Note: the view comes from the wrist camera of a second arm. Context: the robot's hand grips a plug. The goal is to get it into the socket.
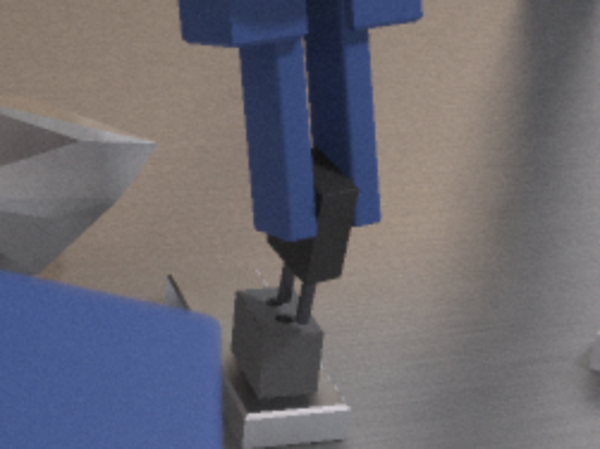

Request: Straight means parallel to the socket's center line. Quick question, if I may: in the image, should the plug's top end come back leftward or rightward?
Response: It should come back 4° leftward.
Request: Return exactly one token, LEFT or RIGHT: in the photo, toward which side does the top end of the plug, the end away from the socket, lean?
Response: RIGHT
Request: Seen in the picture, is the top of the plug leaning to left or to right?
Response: right
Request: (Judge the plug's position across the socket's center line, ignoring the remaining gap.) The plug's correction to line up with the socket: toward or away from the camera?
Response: Away
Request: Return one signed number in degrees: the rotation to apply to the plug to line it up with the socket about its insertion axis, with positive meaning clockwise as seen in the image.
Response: 13
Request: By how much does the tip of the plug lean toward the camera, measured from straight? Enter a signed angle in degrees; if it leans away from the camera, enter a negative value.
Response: -10°
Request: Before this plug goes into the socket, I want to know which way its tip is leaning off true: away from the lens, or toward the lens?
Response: Away from the lens
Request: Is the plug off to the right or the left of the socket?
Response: It's off to the right.
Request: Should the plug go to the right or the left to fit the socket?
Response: It should go to the left.
